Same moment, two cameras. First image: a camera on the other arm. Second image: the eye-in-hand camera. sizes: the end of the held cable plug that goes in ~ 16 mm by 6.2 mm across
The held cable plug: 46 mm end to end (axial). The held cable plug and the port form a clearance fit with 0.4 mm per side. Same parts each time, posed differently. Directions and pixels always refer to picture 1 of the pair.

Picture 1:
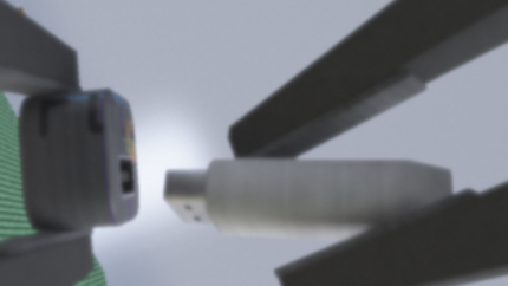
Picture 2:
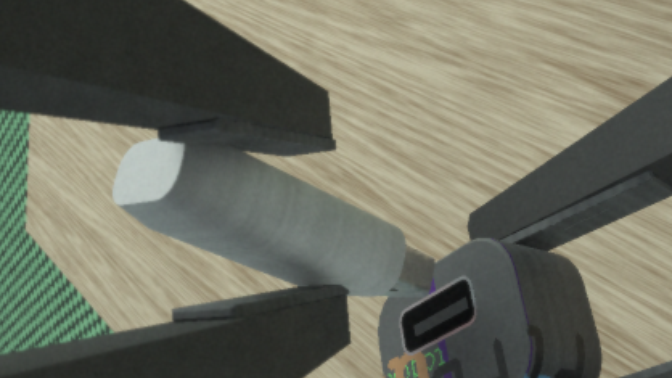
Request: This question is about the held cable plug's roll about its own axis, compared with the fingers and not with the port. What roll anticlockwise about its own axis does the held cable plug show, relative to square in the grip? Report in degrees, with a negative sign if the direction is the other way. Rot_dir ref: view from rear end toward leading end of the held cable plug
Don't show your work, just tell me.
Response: -2
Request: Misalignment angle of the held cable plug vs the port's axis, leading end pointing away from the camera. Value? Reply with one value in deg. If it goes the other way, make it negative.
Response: 10
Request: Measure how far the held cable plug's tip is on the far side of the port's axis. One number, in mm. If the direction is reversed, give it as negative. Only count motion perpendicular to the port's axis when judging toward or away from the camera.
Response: -2
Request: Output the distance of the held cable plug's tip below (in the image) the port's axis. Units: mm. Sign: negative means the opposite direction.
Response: 5
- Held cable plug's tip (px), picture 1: [174, 196]
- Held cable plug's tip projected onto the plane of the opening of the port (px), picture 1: [127, 200]
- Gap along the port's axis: 9 mm

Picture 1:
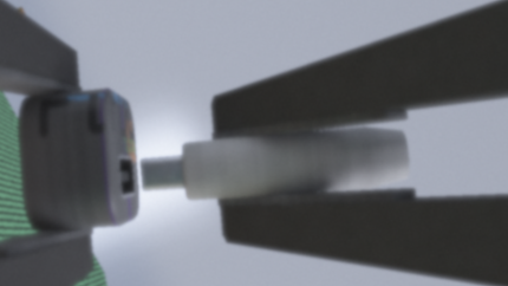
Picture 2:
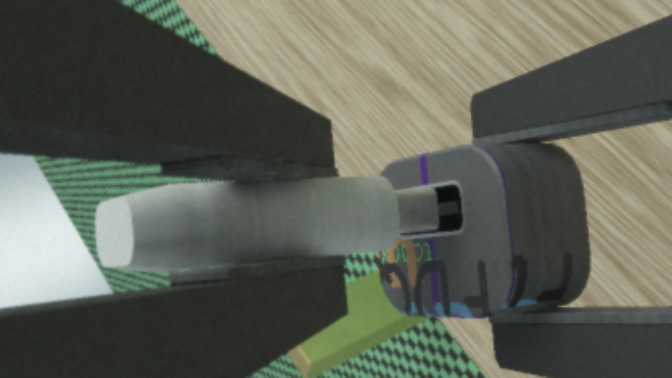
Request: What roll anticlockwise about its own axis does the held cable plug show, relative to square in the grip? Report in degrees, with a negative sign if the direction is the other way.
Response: 0
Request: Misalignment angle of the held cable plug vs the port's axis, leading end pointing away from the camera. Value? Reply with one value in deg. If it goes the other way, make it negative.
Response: 0
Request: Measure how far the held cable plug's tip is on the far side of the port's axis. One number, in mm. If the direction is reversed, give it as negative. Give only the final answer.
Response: 0
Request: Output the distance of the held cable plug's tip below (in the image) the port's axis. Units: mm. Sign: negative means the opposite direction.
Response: 0
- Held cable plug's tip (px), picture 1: [146, 174]
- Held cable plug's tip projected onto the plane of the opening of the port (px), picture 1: [127, 176]
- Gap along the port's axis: 4 mm

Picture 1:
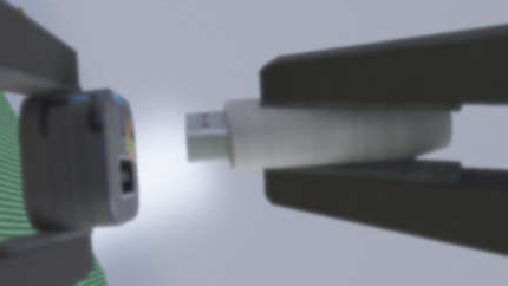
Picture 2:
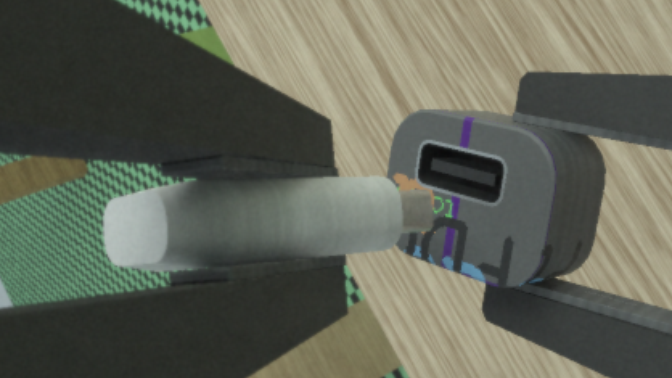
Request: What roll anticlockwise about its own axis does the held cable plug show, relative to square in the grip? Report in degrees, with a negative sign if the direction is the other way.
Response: 0
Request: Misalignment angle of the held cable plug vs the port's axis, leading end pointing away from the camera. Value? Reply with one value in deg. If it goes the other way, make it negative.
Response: -3
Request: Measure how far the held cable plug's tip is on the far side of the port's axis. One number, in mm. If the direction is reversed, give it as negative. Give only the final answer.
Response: 2
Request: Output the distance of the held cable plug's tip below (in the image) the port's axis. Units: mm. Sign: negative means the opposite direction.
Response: -7
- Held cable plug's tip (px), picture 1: [186, 137]
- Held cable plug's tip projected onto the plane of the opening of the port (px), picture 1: [126, 142]
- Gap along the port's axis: 12 mm

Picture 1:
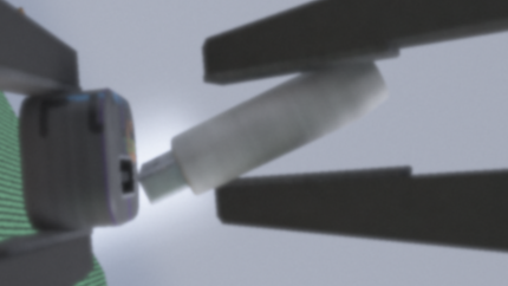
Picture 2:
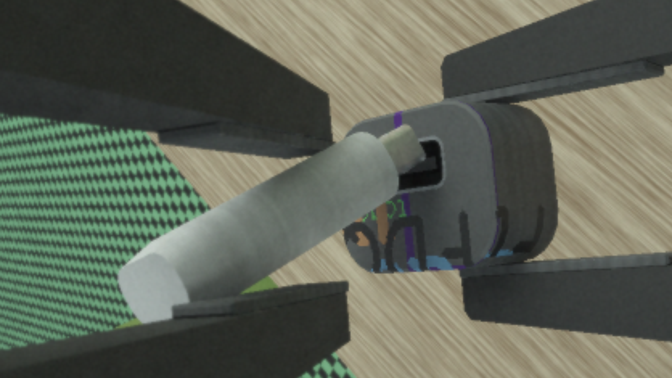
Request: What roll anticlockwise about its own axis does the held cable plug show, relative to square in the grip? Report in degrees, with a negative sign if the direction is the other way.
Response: 11
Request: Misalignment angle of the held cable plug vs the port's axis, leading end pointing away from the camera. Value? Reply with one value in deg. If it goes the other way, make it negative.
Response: -1
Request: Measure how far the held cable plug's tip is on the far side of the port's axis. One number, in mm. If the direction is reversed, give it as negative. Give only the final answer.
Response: 0
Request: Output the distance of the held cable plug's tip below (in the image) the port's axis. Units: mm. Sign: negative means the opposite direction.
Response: 2
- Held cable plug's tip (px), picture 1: [145, 183]
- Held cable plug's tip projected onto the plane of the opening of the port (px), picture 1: [127, 185]
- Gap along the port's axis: 4 mm

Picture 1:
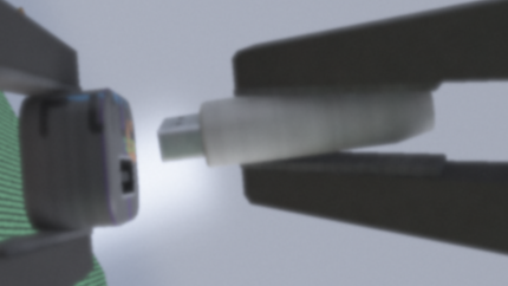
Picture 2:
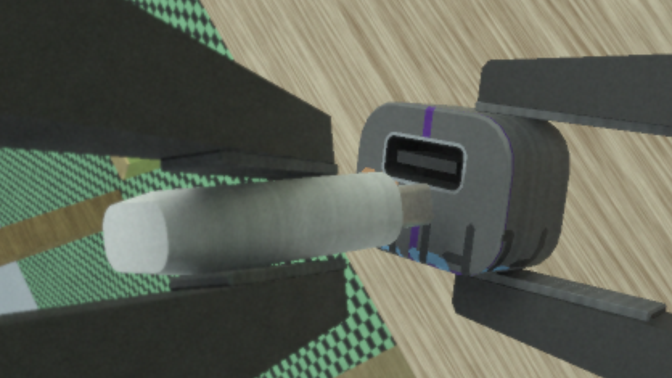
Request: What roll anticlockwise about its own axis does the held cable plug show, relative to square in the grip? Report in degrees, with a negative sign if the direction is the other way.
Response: -3
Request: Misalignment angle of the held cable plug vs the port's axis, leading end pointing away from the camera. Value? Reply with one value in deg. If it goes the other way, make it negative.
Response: 0
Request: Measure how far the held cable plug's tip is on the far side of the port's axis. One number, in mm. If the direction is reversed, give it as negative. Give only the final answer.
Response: -2
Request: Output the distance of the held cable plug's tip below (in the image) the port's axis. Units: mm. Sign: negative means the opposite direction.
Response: -6
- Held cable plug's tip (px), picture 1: [162, 139]
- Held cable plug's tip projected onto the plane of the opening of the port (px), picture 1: [122, 143]
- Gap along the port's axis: 8 mm
